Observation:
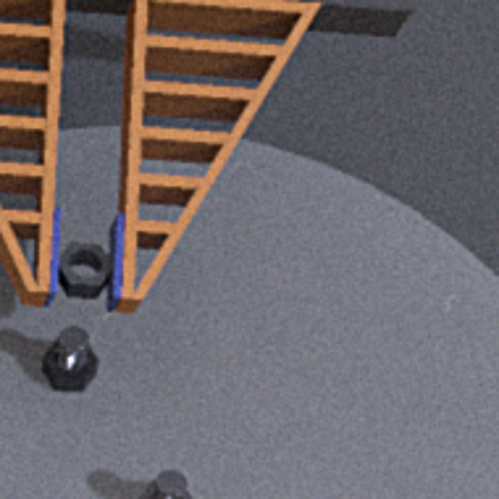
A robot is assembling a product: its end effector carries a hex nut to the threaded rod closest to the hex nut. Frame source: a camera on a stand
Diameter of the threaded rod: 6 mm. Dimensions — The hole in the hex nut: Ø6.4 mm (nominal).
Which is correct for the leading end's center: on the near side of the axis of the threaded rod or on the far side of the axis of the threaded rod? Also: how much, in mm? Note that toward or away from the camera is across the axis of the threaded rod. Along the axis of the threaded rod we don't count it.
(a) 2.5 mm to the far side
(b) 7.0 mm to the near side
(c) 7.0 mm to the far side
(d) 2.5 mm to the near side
a
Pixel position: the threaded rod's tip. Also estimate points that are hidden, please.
(74, 337)
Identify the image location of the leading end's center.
(81, 278)
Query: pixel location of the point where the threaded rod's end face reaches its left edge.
(59, 335)
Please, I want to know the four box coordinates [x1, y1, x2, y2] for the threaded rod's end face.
[59, 325, 89, 349]
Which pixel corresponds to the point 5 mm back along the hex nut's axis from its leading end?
(85, 263)
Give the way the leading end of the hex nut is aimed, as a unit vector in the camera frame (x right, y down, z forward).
[-0.09, 0.60, 0.80]
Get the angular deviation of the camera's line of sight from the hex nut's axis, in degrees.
36 deg
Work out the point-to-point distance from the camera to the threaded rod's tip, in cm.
50.5 cm
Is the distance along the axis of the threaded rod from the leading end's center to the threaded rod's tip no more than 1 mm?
no
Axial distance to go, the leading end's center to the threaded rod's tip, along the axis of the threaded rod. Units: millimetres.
15.5 mm
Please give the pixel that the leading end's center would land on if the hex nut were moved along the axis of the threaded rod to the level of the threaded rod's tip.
(74, 326)
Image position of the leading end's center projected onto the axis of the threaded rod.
(82, 289)
